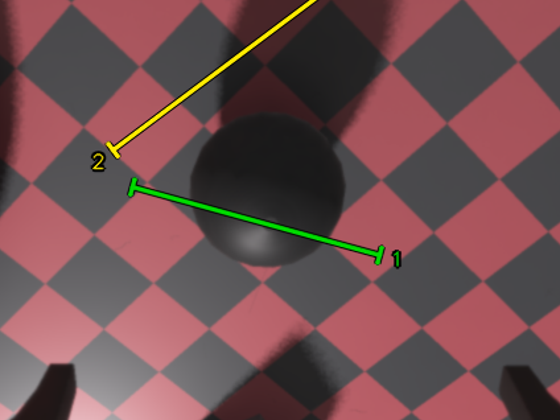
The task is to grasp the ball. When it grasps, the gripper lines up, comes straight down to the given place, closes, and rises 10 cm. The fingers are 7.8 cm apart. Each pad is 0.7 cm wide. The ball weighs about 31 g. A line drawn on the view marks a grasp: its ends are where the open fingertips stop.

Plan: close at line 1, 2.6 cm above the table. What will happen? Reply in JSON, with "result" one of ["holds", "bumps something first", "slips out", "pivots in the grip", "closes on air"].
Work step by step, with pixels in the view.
Open fingertips: (132, 187) and (379, 255)
Way in: clear.
The fingers overlap it by 1.9 cm from their tips.
Width at the pads: 4.3 cm
Once gripped, the pads press on it about 20° from head-on.
Weight: about 31 g
Center of mass: (267, 190), 0.9 cm horizontally from the middle of where it's gripped
The pads can hold that.
Answer: {"result": "holds"}
